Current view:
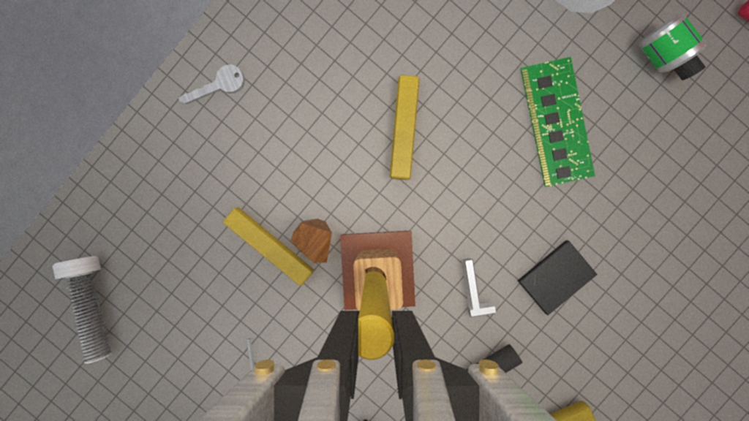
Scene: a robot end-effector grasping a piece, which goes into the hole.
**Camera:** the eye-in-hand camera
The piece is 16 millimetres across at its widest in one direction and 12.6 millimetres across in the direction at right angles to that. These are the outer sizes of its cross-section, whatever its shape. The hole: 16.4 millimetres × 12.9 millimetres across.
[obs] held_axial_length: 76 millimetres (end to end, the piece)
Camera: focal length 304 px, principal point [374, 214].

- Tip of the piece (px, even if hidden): [373, 284]
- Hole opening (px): [373, 279]
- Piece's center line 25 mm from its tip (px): [372, 296]
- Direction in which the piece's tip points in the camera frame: [0.01, -0.02, 1.00]
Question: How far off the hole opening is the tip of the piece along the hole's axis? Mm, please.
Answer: Hard to tell from nearly end-on: roughly 0 to 18 mm. A look from the side would settle it.
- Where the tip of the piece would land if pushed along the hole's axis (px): [373, 281]
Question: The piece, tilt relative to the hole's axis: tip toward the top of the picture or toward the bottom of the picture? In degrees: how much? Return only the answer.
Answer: 0.0°
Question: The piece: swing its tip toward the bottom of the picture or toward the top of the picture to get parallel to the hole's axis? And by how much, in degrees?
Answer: 0.0°
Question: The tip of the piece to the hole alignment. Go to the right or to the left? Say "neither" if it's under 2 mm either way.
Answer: neither
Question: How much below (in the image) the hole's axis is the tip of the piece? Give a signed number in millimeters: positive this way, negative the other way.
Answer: 0.9
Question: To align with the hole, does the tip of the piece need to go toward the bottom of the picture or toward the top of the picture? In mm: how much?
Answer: Up, 0.9 mm
